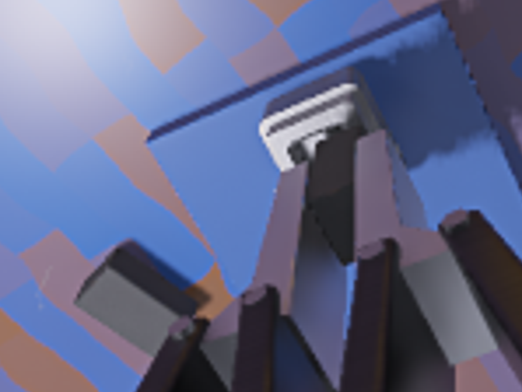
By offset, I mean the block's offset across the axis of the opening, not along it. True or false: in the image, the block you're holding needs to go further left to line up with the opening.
True
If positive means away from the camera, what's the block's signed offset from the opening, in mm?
-2 mm
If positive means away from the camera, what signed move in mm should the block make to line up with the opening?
+2 mm
